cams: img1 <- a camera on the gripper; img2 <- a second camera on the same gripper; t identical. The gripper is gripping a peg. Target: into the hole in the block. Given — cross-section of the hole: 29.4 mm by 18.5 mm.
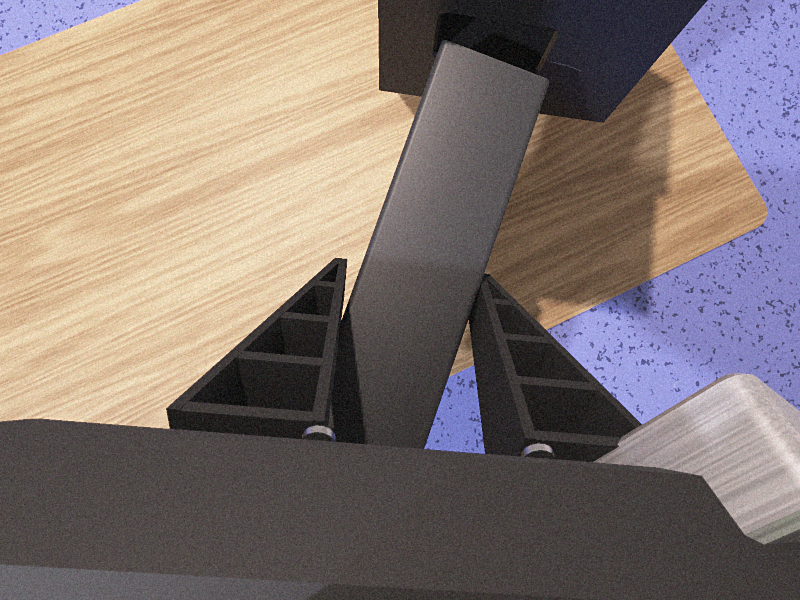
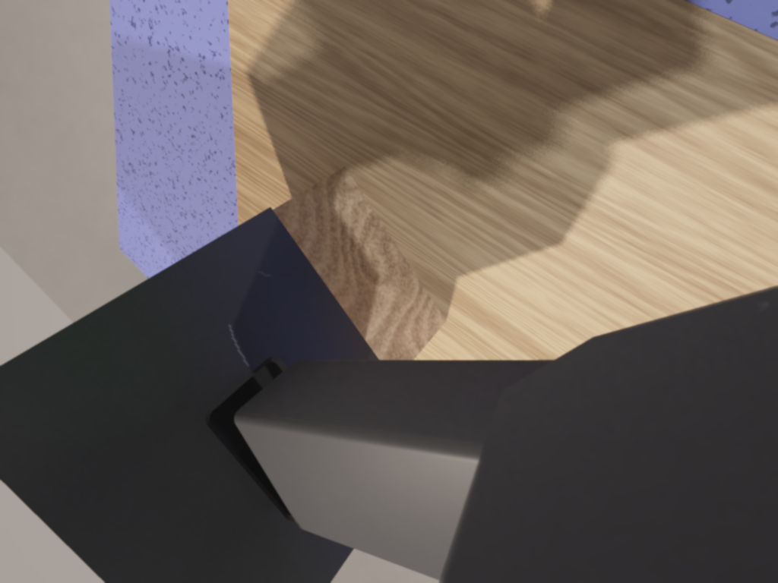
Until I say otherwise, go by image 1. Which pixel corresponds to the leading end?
(488, 76)

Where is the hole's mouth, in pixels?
(491, 45)

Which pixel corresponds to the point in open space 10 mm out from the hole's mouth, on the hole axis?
(487, 78)

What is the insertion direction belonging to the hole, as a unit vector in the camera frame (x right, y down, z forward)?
[0.14, -0.98, 0.16]

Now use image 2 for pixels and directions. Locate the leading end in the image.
(301, 442)

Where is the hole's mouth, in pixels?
(284, 436)

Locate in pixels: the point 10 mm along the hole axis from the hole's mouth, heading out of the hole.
(305, 438)

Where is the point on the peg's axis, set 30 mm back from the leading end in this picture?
(421, 464)

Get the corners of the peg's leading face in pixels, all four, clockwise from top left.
(230, 416), (300, 356), (357, 463), (302, 533)

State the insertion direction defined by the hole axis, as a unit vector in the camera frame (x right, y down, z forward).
[-0.62, 0.22, 0.75]

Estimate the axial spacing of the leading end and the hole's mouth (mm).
10.0 mm

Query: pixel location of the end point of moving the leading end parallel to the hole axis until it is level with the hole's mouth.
(280, 441)

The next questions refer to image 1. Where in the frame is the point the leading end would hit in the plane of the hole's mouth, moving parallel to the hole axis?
(492, 42)

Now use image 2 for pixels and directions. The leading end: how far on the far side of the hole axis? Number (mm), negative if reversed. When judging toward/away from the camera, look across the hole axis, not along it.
-0.8

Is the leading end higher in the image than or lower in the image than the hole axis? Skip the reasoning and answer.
lower

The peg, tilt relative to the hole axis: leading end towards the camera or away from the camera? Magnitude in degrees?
towards, 12 degrees

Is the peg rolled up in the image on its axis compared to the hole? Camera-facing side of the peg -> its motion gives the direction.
yes
